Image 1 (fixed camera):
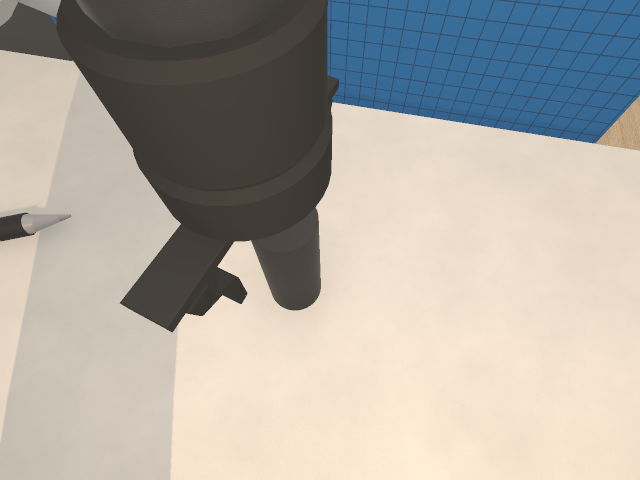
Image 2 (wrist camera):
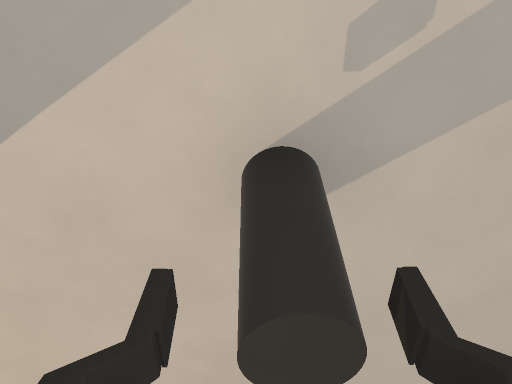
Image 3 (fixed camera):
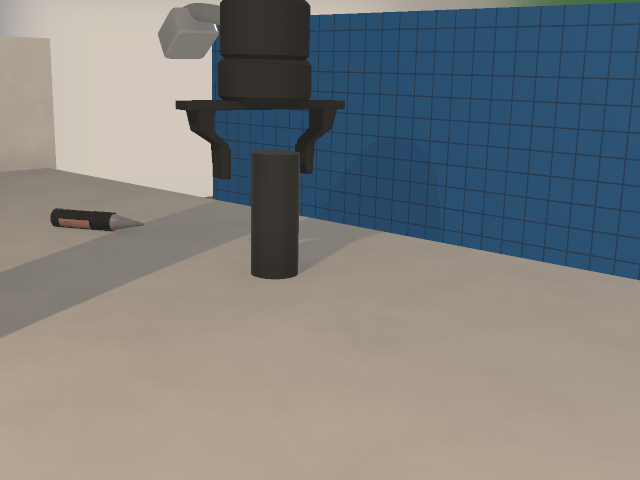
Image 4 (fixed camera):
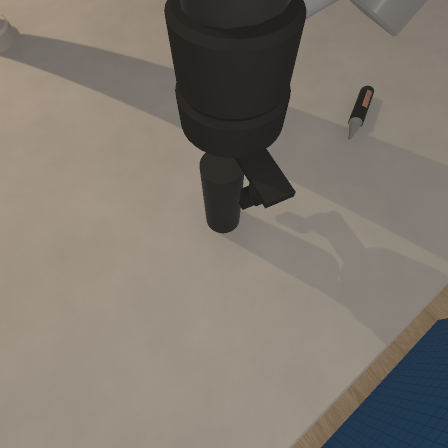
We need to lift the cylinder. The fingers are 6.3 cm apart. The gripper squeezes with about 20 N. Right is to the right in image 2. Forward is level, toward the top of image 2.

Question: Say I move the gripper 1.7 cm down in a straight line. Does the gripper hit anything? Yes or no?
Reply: No
